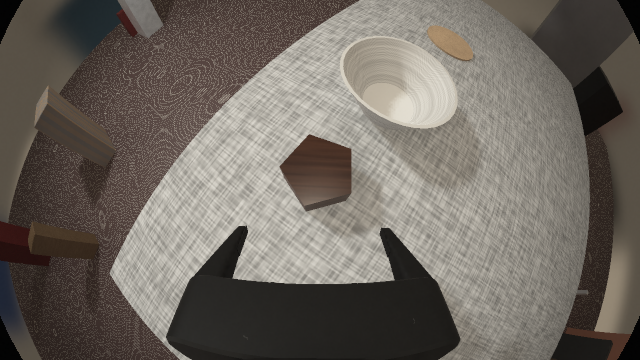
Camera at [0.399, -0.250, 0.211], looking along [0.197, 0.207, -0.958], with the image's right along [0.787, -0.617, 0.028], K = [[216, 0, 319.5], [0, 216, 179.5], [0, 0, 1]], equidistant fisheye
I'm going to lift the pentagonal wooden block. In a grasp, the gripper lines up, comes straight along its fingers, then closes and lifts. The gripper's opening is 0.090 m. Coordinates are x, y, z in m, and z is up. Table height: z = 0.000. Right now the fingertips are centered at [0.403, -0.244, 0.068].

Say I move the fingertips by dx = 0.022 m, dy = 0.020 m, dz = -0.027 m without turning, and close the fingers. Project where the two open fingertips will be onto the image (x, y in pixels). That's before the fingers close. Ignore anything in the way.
[265, 195] and [374, 196]

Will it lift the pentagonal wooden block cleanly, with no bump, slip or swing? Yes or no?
No
